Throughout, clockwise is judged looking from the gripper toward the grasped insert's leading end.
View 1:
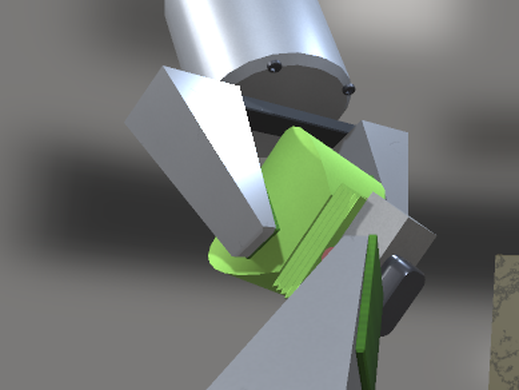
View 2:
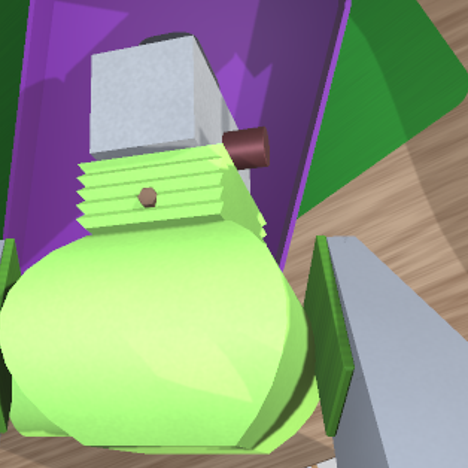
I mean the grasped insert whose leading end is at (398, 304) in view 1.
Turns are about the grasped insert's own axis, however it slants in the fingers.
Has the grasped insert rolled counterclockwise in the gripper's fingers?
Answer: Yes

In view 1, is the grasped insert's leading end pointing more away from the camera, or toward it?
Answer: Toward

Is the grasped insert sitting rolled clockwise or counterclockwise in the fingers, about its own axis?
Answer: Counterclockwise
